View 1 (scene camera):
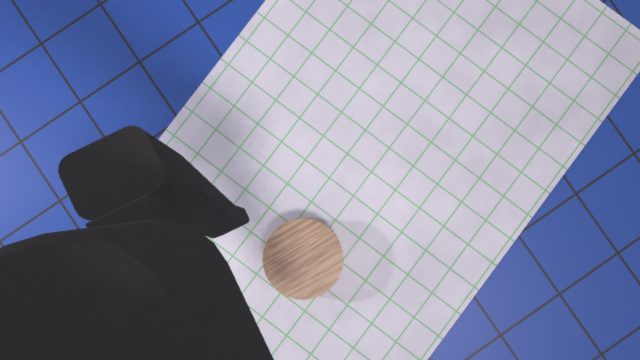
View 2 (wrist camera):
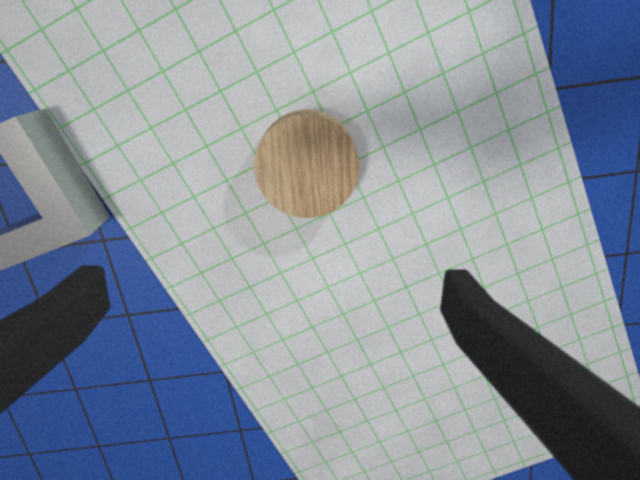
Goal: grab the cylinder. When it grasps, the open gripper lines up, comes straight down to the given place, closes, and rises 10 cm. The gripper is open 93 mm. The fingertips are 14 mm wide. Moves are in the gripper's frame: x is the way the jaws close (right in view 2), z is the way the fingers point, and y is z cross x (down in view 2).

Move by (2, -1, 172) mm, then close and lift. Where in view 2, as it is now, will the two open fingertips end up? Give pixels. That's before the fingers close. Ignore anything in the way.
(222, 148) and (376, 151)

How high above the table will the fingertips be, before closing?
5 mm

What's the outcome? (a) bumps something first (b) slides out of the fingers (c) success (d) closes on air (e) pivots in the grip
c

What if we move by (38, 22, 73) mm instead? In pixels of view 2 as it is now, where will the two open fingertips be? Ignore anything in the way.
(268, 252) and (481, 254)

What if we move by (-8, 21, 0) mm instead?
(91, 352) and (407, 354)

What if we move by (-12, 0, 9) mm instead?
(77, 273) and (393, 276)

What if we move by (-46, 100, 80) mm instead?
(107, 385) and (291, 387)

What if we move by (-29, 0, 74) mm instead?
(106, 202) and (330, 205)

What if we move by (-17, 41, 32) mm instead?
(111, 343) and (363, 345)

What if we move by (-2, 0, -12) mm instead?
(80, 309) and (443, 312)
